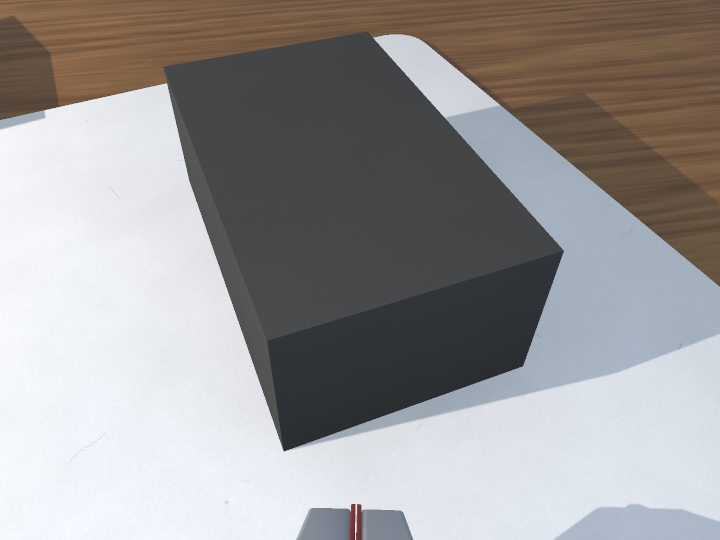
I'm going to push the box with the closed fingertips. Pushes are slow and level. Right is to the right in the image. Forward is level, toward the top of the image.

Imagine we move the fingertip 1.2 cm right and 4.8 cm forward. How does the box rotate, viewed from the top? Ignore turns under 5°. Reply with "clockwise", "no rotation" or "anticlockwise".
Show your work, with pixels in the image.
The push goes from [355, 529] to [413, 300].
In the image, it goes mostly up.
The center of mass is at [332, 207]. Projected to the push's height, it's at [332, 189].
The push's line passes right of the center of mass.
Pushing up, right of the center of mass, turns it counterclockwise.
Answer: anticlockwise

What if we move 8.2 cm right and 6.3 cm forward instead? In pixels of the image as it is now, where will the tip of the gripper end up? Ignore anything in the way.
[715, 250]

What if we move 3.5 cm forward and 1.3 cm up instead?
[357, 307]

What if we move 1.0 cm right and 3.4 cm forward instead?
[410, 353]
